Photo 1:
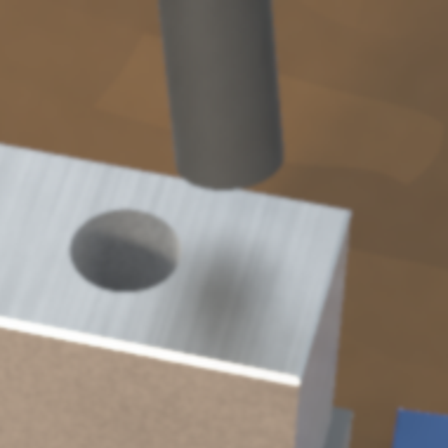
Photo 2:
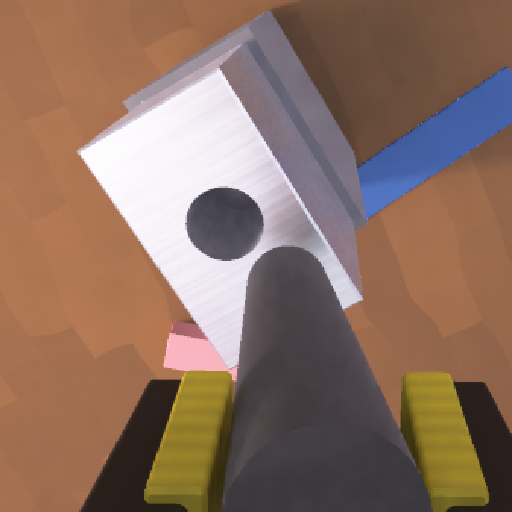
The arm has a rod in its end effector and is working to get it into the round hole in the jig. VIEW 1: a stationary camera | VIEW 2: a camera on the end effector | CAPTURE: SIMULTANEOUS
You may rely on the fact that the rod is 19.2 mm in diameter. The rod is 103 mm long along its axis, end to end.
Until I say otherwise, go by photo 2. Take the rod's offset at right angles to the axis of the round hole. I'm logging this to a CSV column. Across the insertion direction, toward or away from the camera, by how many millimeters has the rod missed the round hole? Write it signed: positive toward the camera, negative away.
-4.9

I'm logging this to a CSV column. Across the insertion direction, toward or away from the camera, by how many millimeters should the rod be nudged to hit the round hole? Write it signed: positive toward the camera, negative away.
4.9

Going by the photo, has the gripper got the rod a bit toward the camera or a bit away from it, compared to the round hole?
A bit away from the camera, 4.9 mm.

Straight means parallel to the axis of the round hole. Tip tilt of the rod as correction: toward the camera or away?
As correction, the tip should be tilted 14° toward the camera.

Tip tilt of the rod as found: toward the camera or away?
As found, the tip is tilted 14° away from the camera.

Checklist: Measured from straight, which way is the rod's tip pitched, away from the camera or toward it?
The tip is pitched 14° away from the camera.

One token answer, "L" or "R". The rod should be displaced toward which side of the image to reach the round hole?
L
